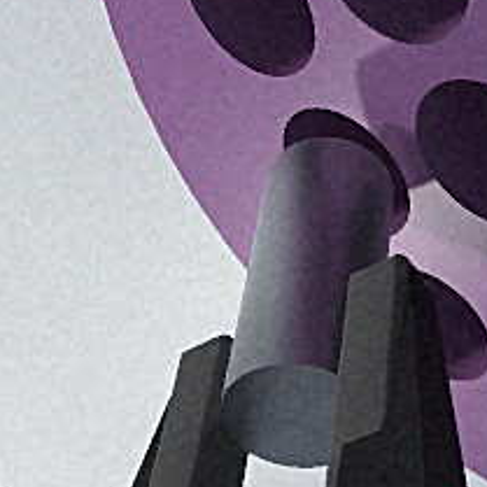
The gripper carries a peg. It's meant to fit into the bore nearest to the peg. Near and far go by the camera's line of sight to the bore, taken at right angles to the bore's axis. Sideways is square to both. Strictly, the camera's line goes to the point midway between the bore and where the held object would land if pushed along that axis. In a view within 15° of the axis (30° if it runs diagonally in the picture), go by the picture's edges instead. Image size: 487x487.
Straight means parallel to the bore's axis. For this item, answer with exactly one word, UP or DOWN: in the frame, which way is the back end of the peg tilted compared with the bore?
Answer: DOWN
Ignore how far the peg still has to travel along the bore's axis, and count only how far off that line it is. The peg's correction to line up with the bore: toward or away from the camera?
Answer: Away
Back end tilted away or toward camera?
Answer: toward
